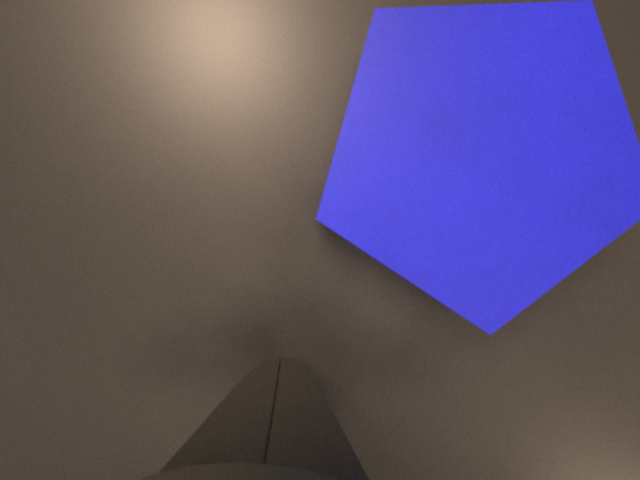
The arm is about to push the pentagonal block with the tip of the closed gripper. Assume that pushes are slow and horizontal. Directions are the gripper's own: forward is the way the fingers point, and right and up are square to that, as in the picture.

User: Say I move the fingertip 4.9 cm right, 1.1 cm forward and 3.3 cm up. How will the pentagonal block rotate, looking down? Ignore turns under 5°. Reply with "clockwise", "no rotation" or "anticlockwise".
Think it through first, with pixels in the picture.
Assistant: The push goes from [281, 364] to [447, 253].
In the picture, it goes mostly right.
The center of mass is at [468, 162]. Projected to the push's height, it's at [458, 166].
The push's line passes below the center of mass.
Pushing right, below the center of mass, turns it counterclockwise.
Answer: anticlockwise
